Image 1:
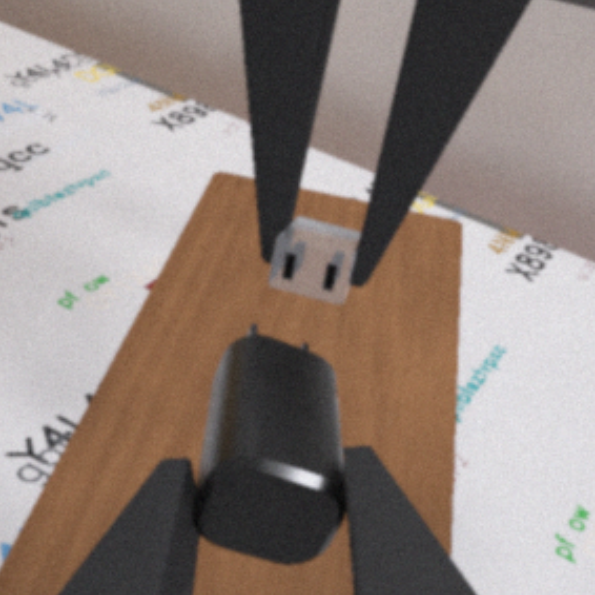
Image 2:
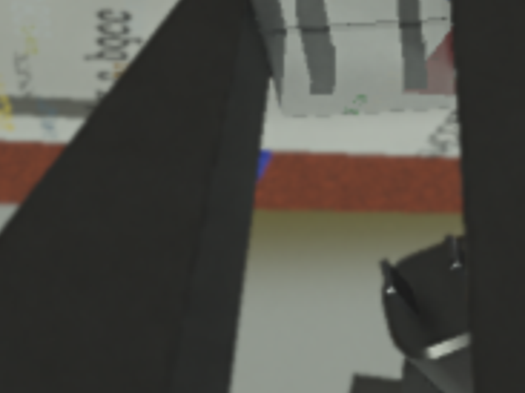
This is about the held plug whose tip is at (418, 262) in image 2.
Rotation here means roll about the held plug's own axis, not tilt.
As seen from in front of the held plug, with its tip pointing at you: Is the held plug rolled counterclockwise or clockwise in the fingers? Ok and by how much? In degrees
27° counterclockwise
